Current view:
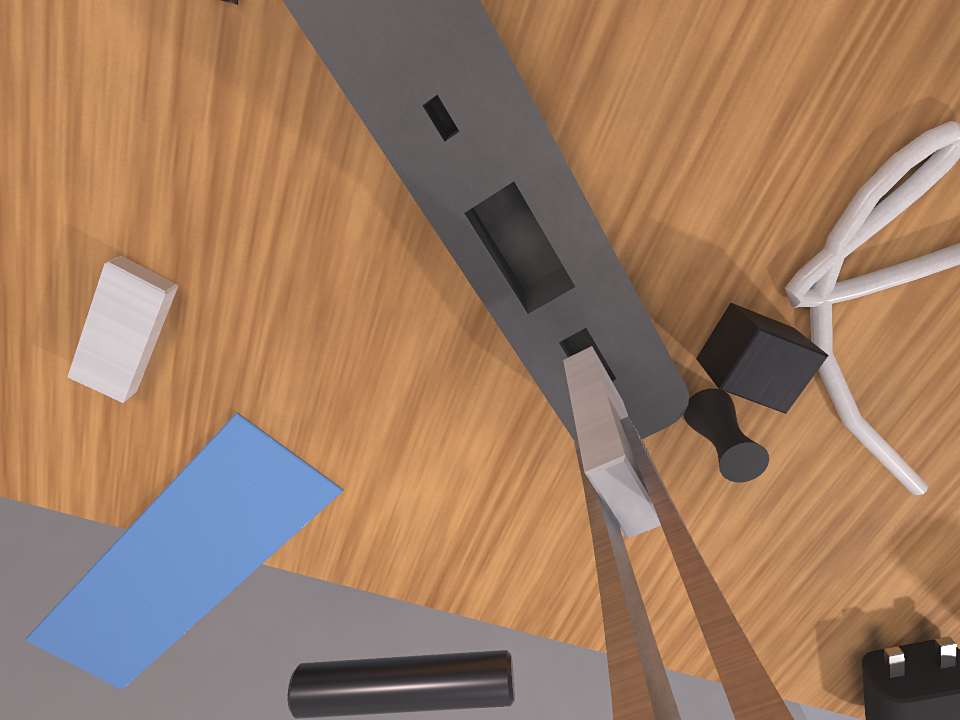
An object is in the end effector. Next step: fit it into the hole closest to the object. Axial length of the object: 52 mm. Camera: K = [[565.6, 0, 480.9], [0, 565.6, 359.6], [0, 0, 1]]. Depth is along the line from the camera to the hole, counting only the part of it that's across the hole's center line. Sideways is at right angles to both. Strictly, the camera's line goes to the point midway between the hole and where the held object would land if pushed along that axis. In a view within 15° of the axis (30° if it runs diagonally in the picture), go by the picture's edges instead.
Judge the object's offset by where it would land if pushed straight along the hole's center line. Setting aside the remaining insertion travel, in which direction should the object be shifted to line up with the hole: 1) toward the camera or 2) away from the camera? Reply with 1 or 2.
2
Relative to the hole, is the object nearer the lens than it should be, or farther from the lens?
Nearer
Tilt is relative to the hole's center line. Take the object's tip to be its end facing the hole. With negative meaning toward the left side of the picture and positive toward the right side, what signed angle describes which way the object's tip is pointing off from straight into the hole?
+2°
